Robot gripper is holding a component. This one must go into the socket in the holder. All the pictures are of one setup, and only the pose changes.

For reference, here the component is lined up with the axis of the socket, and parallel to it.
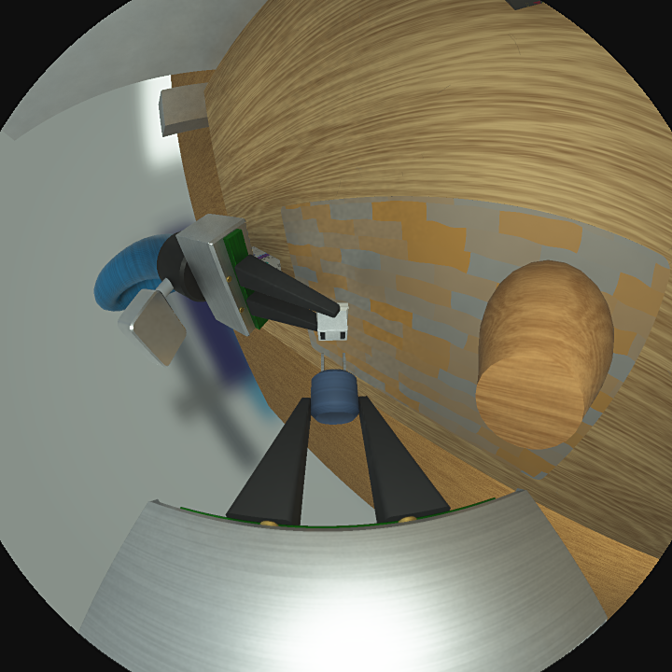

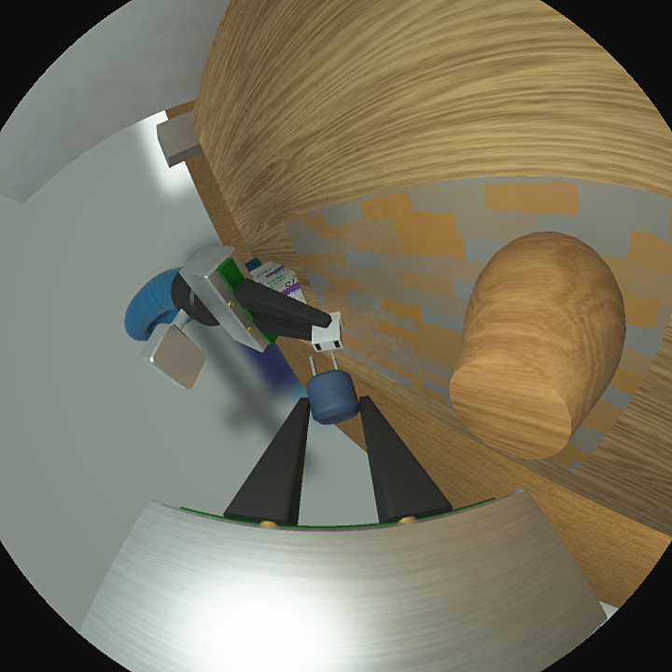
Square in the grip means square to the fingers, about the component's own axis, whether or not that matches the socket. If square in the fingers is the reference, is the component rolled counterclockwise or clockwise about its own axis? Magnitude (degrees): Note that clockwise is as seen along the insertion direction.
10 degrees counterclockwise
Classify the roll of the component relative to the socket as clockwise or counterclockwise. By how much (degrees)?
1 degree clockwise
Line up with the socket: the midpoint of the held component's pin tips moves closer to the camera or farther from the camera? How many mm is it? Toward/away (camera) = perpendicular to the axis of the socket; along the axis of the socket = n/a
10.0 mm farther
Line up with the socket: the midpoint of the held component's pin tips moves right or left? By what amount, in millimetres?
3.6 mm right
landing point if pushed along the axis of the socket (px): (321, 336)

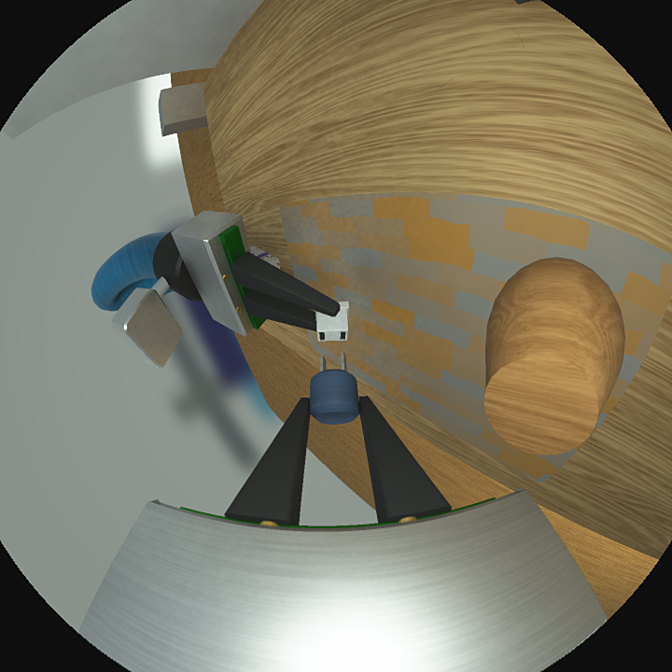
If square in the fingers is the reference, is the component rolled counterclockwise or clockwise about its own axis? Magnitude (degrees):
15 degrees counterclockwise
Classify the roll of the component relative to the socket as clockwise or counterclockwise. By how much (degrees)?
15 degrees counterclockwise
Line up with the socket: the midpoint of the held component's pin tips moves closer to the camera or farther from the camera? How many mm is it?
5.2 mm closer
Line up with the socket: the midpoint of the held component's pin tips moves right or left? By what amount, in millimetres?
0.1 mm left
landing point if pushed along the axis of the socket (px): (332, 340)
